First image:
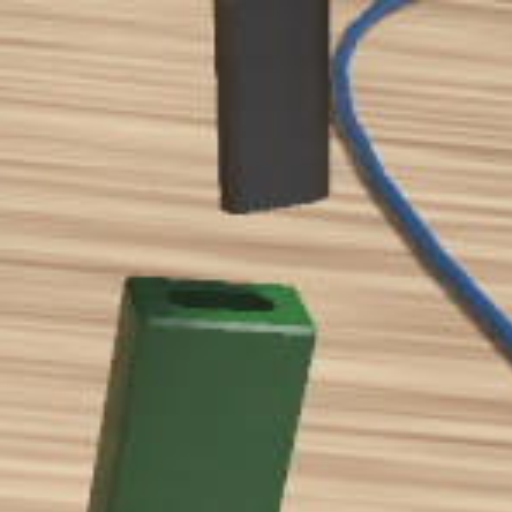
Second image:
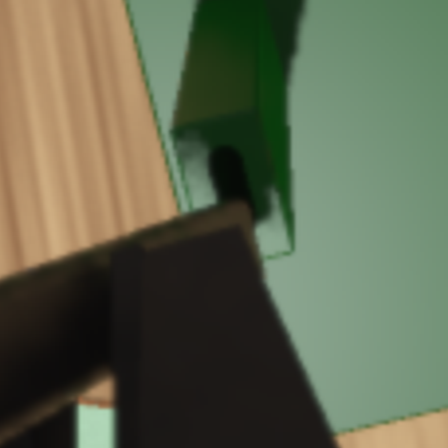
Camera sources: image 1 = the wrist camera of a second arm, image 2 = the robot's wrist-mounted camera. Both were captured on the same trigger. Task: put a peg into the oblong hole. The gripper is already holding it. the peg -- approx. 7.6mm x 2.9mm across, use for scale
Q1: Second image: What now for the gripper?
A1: Tilt the peg's tail end 12° right and 10° away from the camera, pivoting on its leading end. Roll it 2° clockwise, as seen from its tail end. Move the peg 0.1 cm left and 0.2 cm toward the camera. Then push it straight in.
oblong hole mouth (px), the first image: (220, 300)
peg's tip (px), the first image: (274, 197)
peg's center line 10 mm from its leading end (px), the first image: (272, 65)
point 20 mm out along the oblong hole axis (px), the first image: (273, 17)
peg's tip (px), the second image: (240, 246)
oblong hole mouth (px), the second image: (232, 191)
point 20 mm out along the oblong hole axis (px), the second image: (227, 262)
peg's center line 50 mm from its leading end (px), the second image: (55, 331)
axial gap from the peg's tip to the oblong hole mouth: 0.8 cm
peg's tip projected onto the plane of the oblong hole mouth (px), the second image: (242, 219)
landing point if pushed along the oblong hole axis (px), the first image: (254, 301)
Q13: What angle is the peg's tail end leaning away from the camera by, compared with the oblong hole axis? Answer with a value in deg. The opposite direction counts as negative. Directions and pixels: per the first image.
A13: -12
